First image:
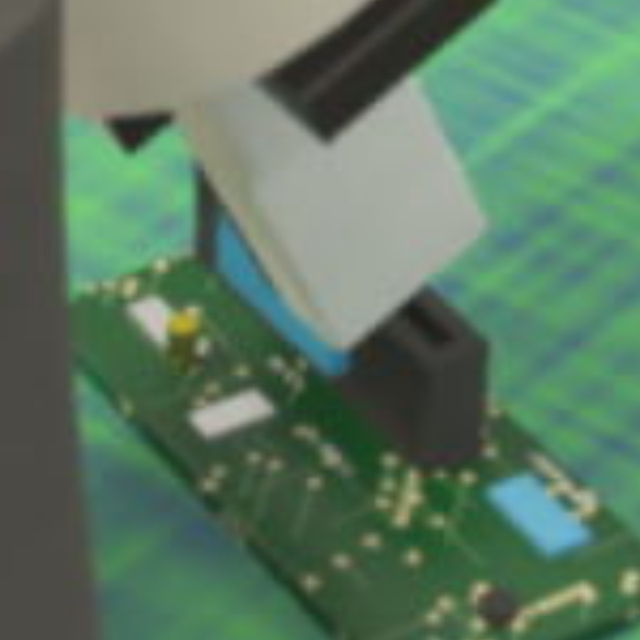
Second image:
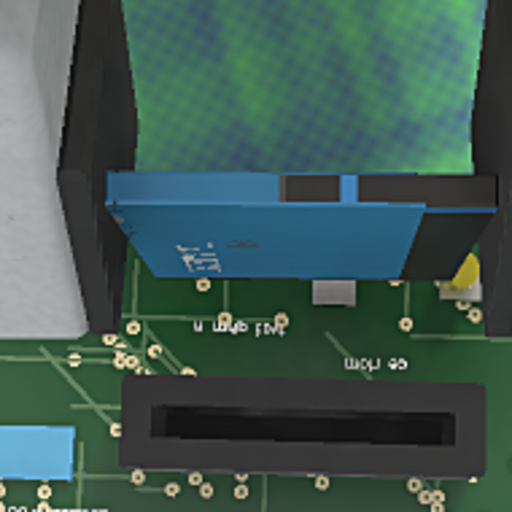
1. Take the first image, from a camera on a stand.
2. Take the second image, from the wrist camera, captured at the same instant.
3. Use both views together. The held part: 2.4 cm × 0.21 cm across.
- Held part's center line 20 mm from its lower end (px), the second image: [303, 223]
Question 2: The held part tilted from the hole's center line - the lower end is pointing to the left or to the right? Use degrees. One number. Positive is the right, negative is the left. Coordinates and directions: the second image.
0
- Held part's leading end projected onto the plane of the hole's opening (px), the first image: [269, 320]
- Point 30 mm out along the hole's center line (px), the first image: [387, 25]
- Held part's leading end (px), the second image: [304, 267]
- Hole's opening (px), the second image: [303, 425]
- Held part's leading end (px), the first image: [269, 318]
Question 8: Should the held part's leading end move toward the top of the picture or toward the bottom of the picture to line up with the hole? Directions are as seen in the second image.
Down
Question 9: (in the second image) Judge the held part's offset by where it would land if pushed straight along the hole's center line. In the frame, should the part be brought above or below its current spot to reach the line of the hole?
Below
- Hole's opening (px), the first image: [377, 278]
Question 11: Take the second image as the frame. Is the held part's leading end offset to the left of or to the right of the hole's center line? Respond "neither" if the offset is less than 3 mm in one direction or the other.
neither
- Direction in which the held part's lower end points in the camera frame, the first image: [-0.04, 0.79, 0.61]
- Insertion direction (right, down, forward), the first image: [-0.04, 0.79, 0.61]
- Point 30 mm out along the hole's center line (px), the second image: [299, 401]
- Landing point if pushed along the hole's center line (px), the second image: [304, 268]
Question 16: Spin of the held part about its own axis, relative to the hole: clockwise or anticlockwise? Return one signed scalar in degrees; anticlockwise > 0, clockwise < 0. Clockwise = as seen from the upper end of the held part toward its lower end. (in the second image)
+1
